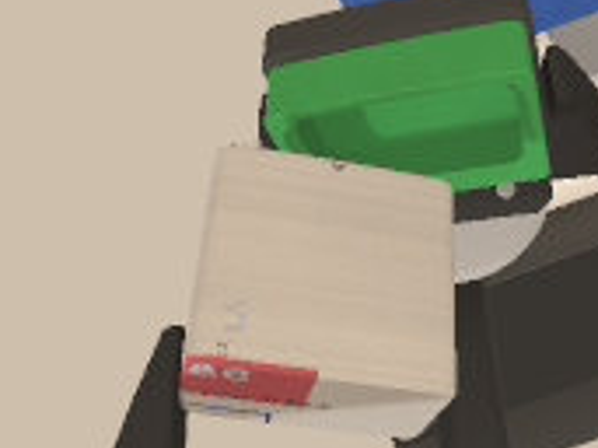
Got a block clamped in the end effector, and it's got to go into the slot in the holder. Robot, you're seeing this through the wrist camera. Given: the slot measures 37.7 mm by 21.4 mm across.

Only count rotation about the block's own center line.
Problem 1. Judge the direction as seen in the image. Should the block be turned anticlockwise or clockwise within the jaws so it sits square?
Anticlockwise
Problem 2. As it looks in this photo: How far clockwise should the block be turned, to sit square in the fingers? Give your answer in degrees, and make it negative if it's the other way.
-12
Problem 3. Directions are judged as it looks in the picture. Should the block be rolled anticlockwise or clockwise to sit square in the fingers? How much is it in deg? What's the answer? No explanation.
12° anticlockwise
